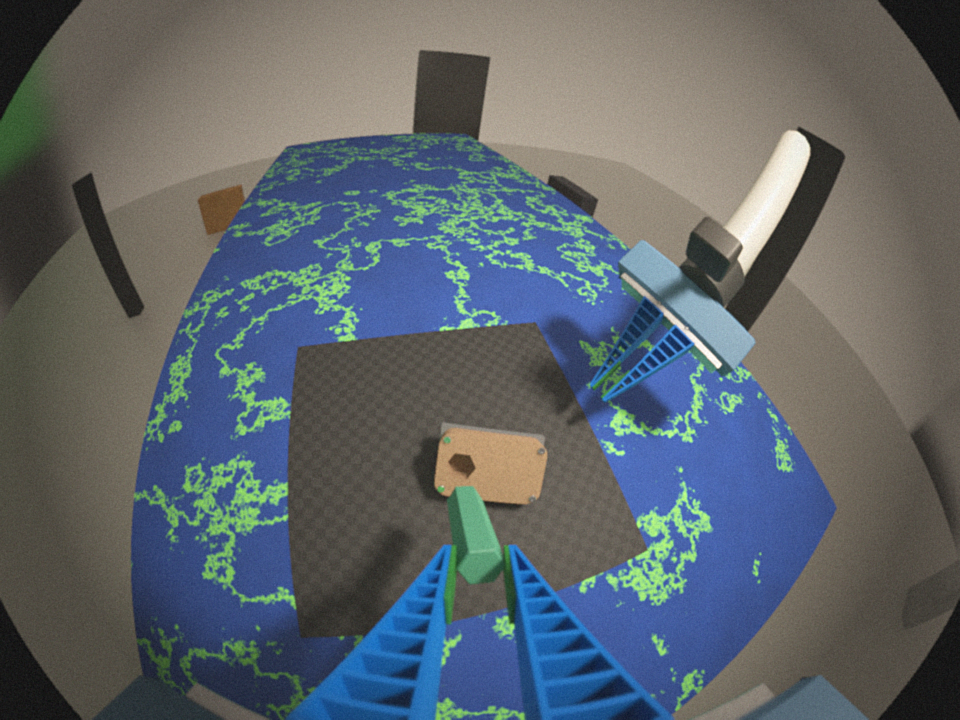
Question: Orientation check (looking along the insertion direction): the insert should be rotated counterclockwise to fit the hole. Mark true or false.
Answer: False

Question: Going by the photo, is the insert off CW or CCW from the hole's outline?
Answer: It's off 8° CCW.

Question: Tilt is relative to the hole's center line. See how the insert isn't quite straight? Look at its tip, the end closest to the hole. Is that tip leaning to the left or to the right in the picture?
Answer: Left

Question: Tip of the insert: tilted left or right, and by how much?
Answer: Left by 6°

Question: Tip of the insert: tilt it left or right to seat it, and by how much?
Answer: Right by 6°

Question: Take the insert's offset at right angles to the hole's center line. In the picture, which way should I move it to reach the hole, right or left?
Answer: left

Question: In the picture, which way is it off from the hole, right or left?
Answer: right
